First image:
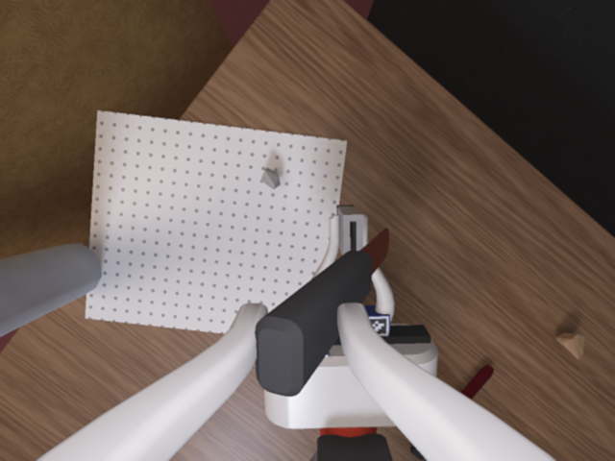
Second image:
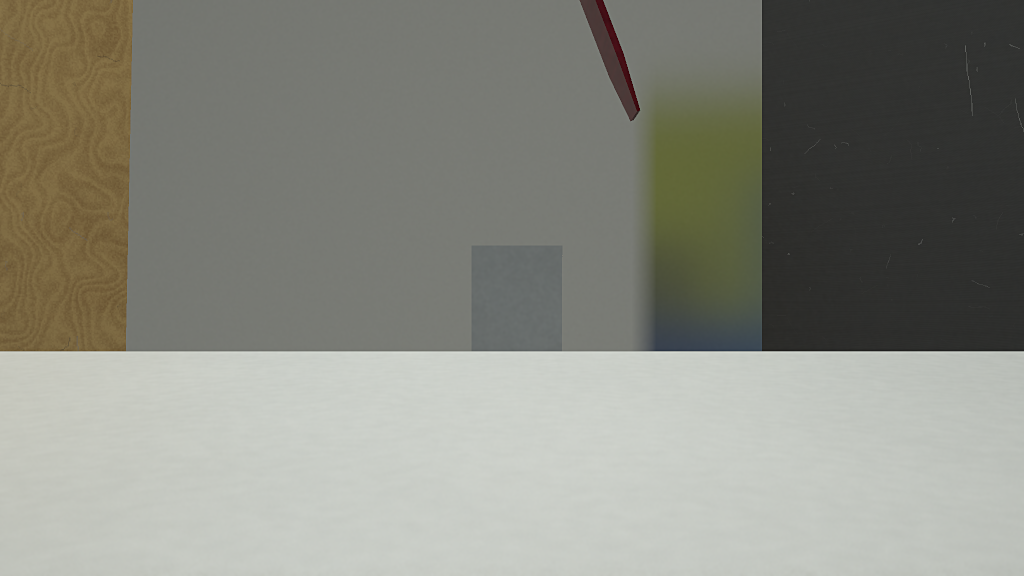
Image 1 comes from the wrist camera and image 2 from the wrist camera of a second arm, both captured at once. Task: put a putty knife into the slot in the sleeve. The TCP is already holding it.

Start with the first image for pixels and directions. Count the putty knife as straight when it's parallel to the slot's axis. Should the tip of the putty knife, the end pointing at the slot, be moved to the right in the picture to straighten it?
No
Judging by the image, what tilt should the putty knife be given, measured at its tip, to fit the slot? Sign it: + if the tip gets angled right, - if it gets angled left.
-21°
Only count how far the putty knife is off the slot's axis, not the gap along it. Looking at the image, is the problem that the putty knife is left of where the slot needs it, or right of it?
It's right of it.
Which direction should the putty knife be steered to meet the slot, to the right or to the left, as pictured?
It should be steered to the left.
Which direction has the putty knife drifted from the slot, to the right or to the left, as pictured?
It has drifted to the right.
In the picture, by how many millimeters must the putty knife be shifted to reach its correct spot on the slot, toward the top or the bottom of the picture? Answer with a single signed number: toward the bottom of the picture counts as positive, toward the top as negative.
+2 mm
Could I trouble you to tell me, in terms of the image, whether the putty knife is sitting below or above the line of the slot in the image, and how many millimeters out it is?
Above, 2 mm
